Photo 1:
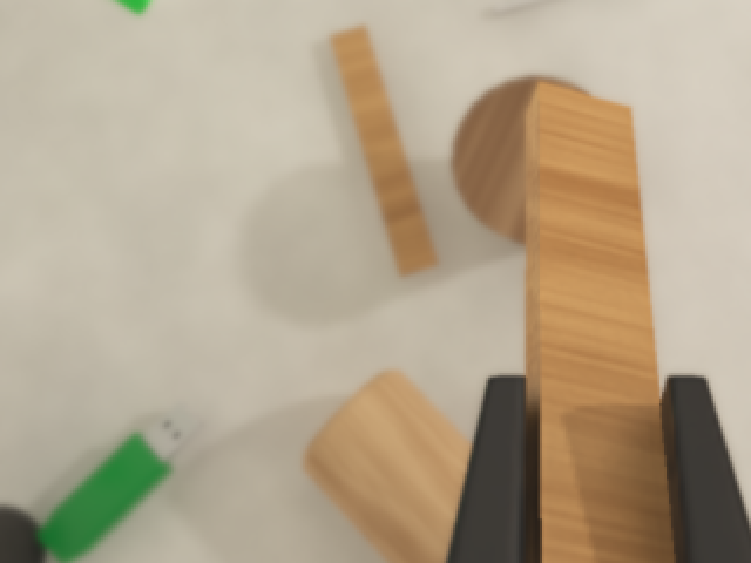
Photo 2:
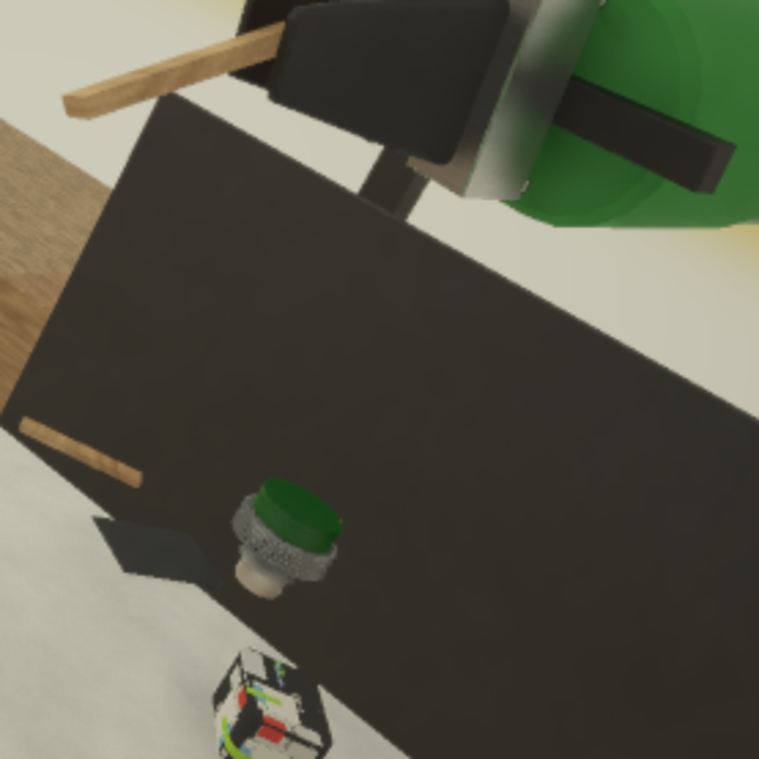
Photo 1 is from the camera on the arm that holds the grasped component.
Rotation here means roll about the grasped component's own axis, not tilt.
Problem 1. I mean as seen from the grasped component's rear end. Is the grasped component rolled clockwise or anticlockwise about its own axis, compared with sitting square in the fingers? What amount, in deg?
clockwise, 19 degrees
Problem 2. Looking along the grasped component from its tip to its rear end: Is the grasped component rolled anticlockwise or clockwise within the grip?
anticlockwise
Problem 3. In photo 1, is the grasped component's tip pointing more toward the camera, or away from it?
away
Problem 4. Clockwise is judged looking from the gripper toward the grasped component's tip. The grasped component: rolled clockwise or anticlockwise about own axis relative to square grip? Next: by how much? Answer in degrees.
clockwise, 19 degrees
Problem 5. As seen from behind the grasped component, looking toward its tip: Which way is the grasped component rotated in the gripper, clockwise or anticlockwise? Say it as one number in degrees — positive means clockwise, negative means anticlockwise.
19
